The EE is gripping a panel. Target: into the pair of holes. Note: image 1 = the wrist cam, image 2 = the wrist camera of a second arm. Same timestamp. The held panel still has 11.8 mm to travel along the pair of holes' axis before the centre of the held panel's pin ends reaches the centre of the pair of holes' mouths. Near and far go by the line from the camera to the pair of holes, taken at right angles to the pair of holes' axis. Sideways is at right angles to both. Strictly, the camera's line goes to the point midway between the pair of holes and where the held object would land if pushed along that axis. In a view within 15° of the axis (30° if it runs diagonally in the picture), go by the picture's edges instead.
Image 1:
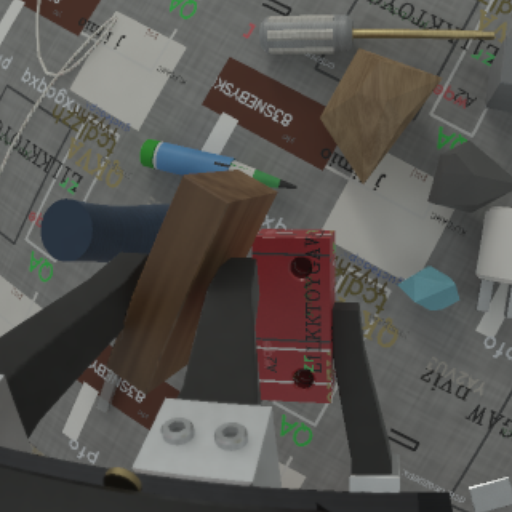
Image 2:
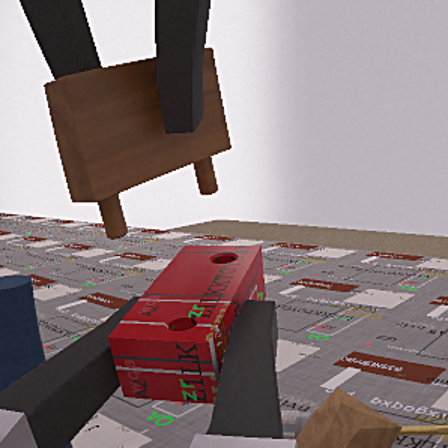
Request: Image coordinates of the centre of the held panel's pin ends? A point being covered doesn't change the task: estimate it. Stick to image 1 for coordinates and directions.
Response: (234, 258)
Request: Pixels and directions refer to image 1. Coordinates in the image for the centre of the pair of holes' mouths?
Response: (301, 325)
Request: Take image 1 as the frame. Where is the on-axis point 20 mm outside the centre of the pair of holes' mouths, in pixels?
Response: (292, 346)
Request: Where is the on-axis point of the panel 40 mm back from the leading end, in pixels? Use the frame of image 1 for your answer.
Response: (169, 287)
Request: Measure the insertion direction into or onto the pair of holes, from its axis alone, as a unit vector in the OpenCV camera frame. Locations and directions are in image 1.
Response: [0.01, -0.06, 1.00]
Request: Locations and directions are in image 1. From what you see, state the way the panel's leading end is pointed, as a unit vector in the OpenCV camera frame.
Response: [0.15, -0.04, 0.99]
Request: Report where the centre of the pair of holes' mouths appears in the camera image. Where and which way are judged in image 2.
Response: (204, 286)
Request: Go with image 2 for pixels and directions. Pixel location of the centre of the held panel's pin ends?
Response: (166, 213)
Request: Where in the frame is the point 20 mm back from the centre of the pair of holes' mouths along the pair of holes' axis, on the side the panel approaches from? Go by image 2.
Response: (195, 211)
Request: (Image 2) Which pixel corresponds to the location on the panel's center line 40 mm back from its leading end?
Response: (136, 76)
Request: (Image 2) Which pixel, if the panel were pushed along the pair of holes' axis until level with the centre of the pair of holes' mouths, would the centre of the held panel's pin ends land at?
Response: (172, 251)
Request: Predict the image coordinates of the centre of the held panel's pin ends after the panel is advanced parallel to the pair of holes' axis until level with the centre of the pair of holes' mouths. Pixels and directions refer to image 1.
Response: (244, 250)
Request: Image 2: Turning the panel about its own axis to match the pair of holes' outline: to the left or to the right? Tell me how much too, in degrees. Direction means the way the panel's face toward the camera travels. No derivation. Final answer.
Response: Right, 27 degrees
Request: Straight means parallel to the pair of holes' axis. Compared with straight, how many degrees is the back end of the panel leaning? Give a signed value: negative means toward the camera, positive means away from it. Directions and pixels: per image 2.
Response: +4°
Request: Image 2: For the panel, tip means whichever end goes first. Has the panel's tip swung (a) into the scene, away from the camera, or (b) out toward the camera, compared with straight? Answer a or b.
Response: b
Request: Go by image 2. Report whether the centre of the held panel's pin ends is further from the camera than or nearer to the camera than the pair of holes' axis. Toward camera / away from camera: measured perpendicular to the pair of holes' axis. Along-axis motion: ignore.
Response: Further
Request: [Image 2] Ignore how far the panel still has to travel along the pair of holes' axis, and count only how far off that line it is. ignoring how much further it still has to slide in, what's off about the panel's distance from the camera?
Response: it's too far
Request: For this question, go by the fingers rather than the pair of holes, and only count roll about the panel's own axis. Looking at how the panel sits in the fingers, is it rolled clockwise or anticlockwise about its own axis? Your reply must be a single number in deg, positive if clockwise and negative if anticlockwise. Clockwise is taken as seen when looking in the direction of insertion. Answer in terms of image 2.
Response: +27
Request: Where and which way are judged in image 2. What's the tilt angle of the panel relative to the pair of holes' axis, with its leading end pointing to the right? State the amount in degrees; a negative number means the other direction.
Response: +7
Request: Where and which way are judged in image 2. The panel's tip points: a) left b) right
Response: b
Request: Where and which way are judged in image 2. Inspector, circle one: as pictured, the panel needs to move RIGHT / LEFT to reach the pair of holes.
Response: Right
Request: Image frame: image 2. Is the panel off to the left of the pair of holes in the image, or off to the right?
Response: It's off to the left.
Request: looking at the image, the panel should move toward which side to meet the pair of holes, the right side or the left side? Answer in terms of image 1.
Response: the right side
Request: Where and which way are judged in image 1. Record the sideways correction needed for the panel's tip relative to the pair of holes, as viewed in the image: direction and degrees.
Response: Left, 8°
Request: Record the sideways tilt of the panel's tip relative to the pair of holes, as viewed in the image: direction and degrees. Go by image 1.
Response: Right, 8°
